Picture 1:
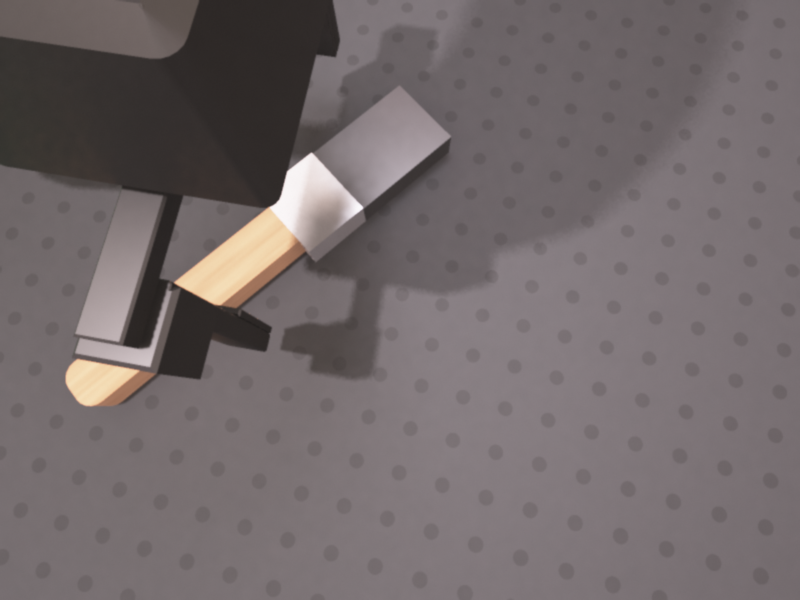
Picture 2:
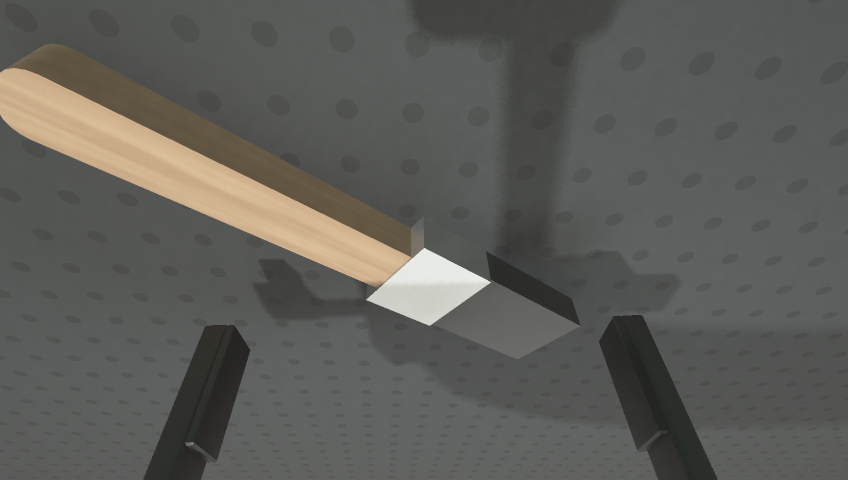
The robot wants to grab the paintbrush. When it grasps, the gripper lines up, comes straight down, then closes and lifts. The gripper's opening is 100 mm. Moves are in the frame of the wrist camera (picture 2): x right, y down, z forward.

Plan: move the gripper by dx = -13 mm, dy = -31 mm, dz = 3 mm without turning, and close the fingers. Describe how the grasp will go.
It's held firmly, and lifts cleanly.

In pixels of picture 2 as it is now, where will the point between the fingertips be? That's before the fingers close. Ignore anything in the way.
(379, 219)
